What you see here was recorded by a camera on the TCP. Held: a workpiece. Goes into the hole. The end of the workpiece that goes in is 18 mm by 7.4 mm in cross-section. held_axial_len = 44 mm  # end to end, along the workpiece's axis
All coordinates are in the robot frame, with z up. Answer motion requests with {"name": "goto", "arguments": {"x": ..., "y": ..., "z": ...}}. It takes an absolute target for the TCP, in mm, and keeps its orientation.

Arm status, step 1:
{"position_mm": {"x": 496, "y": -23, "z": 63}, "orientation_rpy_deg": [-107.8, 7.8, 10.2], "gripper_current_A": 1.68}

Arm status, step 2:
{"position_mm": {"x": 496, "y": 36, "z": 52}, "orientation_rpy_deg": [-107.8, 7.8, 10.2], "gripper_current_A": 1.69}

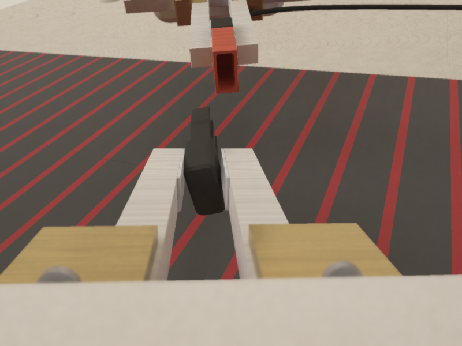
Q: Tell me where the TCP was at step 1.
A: {"x": 496, "y": -23, "z": 63}

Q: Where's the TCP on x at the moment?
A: 496 mm
